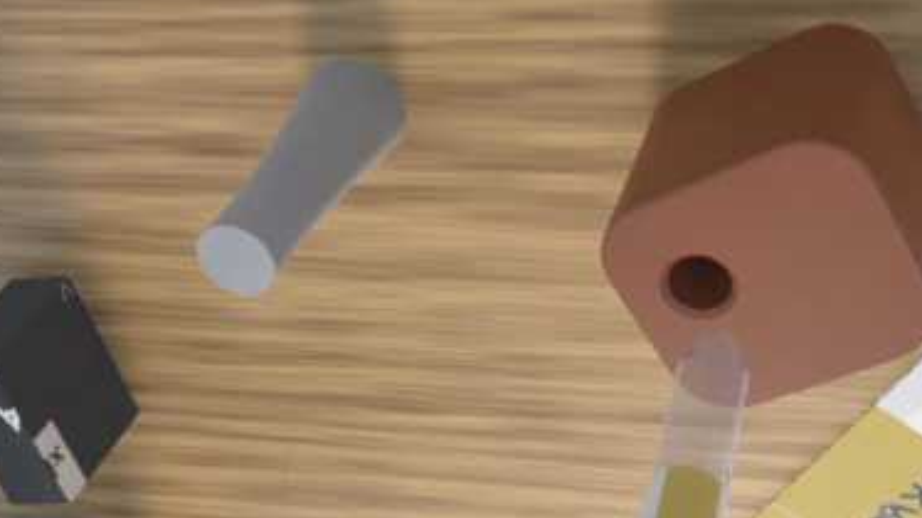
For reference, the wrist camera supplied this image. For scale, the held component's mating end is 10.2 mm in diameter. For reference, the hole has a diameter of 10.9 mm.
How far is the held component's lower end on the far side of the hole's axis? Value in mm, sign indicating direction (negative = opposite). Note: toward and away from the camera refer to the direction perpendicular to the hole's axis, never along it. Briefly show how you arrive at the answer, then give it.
Leading end at (720, 336), hole at (698, 286)
Gap along the axis ≈ 20.3 mm
Pushed straight in, it lands at (740, 261)
Its miss has a component of 35.5 px to the near side
Scale that way ≈ 5.11 px/mm
Offset = 35.5 / 5.11 = 6.9 mm
Answer: -6.9
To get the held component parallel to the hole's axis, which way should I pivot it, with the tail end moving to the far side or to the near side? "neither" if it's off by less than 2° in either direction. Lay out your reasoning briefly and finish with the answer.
If it were straight, the held component would be seen about 37° from end-on
It's seen about 38° from end-on
Its tail end leans 38 - 37 = 1° to the far side, so its leading end points to the near side
Answer: neither
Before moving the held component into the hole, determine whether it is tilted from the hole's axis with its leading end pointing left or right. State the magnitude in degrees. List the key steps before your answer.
Leading end at (720, 336)
30 mm back along its center line: (691, 475)
If it were straight, that would be at (686, 471)
The difference has a component of 6.0 px right
At about 7.66 px/mm, that's 6.0 / 7.66 = 0.8 mm
Its tail end leans asin(0.8 / 30) = 2° that way, so its leading end points left
Answer: Left, 2°
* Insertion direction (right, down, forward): [0.19, -0.60, 0.78]
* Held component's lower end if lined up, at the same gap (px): (676, 362)
